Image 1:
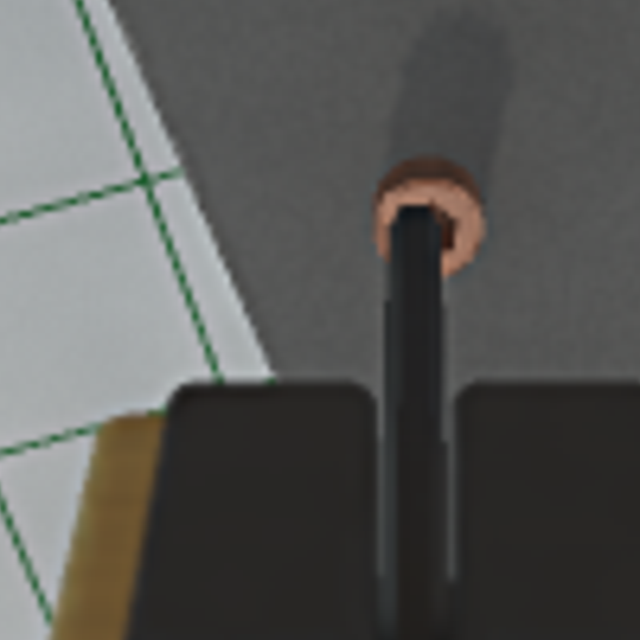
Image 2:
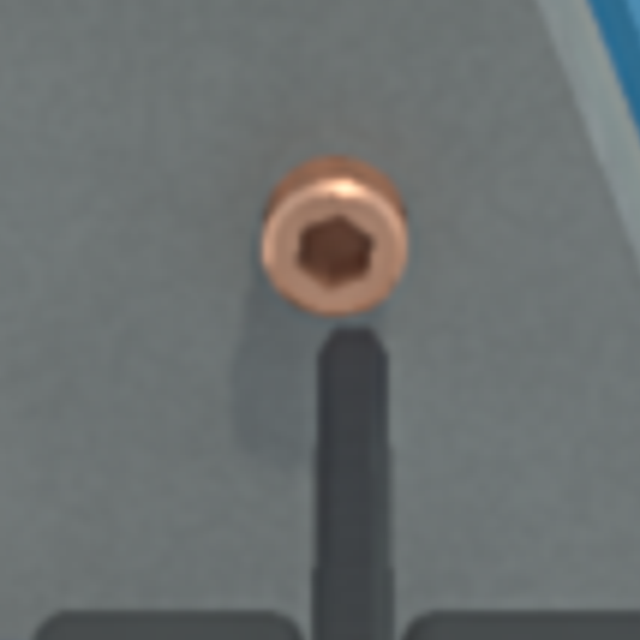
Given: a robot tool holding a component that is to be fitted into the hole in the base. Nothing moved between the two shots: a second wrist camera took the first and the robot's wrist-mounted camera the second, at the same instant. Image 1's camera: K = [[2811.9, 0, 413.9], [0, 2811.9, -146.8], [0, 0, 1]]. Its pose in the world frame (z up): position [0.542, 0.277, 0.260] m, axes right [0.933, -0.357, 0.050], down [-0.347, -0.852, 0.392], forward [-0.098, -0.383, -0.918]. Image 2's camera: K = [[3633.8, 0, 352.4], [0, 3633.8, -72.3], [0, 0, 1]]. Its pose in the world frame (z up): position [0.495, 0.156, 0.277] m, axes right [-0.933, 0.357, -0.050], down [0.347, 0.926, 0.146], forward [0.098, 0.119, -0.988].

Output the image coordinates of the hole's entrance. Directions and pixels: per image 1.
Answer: x=428, y=231
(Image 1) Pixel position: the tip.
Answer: x=414, y=225
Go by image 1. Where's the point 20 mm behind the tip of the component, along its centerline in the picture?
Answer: x=414, y=376
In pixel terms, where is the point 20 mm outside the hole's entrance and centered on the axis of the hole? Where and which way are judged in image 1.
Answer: x=429, y=377
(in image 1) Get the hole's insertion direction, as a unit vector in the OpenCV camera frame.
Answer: [0.00, -0.27, 0.96]
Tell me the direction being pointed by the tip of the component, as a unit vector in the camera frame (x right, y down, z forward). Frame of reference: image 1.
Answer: [0.00, -0.27, 0.96]
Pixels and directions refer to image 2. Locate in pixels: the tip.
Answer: x=352, y=351
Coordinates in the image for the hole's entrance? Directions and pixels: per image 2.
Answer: x=334, y=252
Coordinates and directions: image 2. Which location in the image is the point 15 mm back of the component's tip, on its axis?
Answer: x=352, y=488
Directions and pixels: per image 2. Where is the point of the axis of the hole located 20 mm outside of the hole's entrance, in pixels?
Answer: x=332, y=423
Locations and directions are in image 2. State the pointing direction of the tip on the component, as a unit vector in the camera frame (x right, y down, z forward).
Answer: [0.00, -0.27, 0.96]
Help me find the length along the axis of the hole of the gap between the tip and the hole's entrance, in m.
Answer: 0.0055
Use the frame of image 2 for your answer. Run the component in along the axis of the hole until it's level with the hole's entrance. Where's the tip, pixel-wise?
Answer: x=352, y=306
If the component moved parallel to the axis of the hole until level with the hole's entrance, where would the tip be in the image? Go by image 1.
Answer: x=414, y=190
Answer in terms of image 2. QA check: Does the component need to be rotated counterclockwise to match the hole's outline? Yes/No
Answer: Yes
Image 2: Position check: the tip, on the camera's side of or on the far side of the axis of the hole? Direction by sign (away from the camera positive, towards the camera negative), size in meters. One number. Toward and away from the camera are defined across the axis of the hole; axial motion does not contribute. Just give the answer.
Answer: 0.0027
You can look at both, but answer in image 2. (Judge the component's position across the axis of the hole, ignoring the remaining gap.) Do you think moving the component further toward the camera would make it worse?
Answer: No
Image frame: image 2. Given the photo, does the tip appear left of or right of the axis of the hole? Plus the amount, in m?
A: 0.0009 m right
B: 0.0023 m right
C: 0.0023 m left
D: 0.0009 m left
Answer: A
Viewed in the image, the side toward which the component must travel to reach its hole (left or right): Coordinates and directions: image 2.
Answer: Left
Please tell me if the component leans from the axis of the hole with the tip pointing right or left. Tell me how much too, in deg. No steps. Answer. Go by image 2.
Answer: 0 degrees
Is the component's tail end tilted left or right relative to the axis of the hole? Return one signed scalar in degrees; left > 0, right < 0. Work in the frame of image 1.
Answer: 0
